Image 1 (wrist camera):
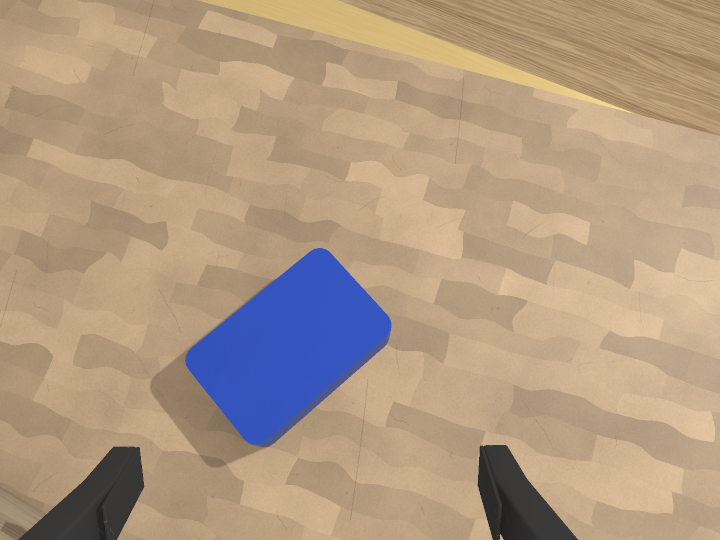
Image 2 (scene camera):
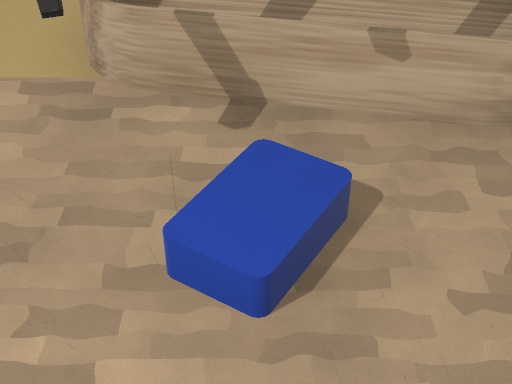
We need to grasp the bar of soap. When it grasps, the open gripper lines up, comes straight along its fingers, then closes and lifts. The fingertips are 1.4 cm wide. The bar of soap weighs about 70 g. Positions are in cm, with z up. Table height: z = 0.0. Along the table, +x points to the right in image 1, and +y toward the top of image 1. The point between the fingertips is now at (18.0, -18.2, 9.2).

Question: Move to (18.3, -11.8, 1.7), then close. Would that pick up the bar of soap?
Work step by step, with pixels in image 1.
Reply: Open fingertips: (221, 316) and (449, 315)
Their height above the table: 1.7 cm
Way in: a finger hits the bar of soap at (201, 339).
Answer: No.
